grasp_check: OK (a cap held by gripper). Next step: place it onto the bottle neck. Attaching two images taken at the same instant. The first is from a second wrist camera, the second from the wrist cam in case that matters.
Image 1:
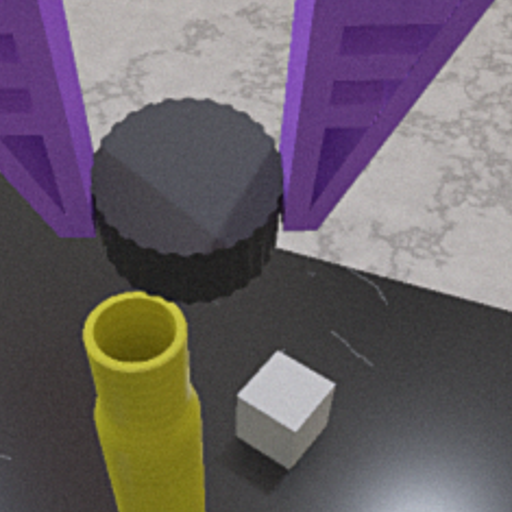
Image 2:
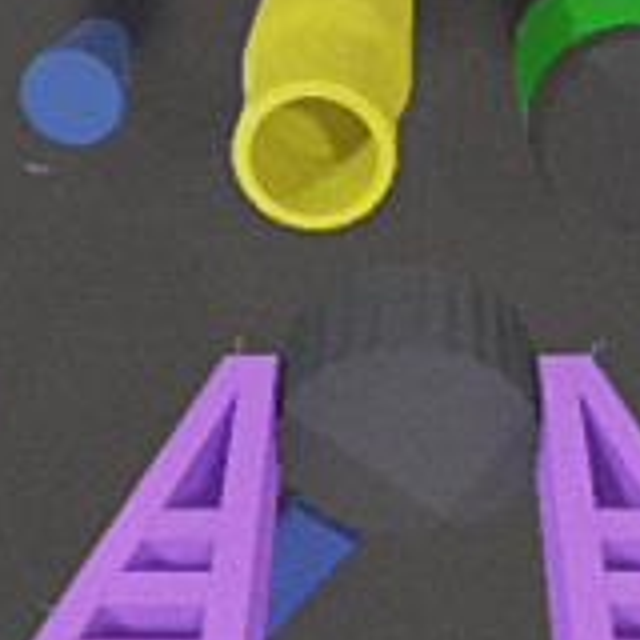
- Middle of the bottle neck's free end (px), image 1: (135,329)
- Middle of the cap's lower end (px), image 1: (189,227)
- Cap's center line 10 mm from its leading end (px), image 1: (187,181)
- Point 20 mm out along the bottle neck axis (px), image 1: (122,251)
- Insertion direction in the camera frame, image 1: [0.00, 0.52, 0.86]
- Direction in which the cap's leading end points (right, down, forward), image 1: [-0.01, 0.35, 0.94]
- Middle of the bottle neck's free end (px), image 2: (313,157)
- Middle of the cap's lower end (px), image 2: (408,362)
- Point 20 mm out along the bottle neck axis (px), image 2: (302,232)
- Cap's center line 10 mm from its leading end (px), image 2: (408,433)
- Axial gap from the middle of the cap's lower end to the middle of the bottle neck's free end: 32.6 mm
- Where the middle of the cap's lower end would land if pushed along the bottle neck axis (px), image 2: (408,220)
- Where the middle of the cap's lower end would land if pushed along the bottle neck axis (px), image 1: (196,363)
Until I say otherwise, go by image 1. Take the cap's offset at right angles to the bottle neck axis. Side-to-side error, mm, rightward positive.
10.7 mm
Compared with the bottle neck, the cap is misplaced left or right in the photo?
Right
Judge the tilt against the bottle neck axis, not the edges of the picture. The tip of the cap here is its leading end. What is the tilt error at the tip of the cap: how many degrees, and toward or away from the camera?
11° away from the camera
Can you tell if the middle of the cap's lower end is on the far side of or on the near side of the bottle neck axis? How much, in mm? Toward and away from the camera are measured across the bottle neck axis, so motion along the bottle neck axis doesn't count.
Near side, 9.4 mm
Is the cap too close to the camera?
Yes.
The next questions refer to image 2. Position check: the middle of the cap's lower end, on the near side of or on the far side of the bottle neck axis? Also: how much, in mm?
Far side, 7.5 mm
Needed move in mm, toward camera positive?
7.5 mm
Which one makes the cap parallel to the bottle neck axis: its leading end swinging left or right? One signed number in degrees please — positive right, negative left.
+1
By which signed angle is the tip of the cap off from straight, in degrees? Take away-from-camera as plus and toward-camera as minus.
-11°
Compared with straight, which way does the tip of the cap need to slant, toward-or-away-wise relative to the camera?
Away from the camera
